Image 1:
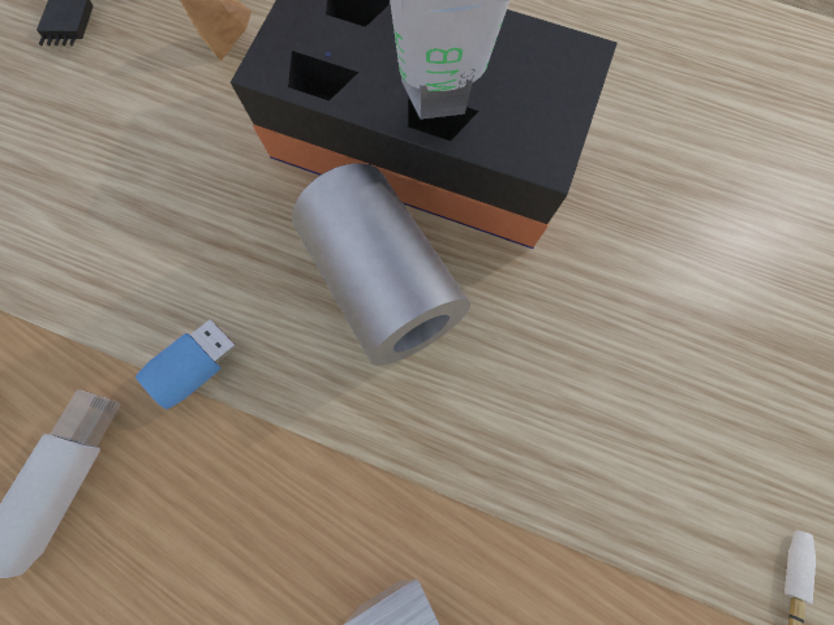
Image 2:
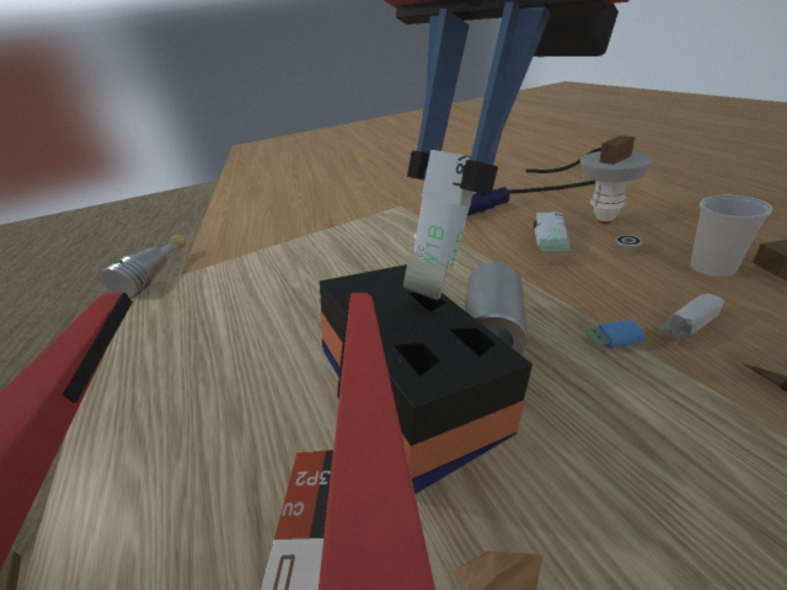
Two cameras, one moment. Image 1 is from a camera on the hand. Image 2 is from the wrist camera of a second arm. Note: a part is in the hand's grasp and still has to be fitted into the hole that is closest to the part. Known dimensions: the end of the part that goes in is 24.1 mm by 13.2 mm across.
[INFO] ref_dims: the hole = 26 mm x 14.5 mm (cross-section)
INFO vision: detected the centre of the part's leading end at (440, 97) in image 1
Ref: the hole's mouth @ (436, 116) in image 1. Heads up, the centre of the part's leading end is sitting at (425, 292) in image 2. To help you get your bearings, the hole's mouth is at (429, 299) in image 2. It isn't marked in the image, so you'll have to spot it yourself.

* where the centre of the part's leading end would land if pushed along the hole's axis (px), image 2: (424, 300)
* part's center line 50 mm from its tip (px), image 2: (444, 206)
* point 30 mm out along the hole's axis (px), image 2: (432, 253)
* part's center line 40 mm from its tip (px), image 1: (448, 16)
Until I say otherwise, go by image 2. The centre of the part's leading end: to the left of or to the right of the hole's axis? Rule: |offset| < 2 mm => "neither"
left
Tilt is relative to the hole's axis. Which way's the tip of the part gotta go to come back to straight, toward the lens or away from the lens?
Away
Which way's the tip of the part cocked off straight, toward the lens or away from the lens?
Toward
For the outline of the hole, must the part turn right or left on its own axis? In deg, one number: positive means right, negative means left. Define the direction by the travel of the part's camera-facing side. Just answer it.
-27
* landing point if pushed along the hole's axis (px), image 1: (439, 109)
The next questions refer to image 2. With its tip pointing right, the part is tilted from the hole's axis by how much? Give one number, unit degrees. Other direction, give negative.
-8
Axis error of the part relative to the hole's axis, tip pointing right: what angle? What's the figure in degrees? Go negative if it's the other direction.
-8
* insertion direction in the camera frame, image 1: [0.00, 0.23, 0.97]
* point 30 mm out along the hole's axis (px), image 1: (441, 44)
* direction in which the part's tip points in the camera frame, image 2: [-0.18, 0.93, 0.32]
